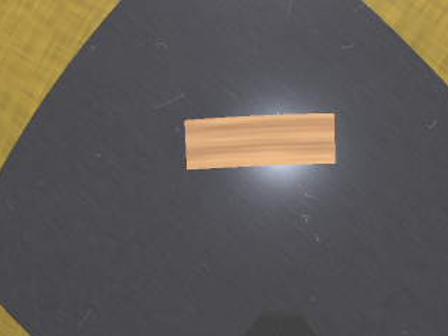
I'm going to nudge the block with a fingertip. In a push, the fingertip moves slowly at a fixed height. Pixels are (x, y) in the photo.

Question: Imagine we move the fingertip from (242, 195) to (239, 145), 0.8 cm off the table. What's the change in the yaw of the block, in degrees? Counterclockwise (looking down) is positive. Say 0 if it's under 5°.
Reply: -19
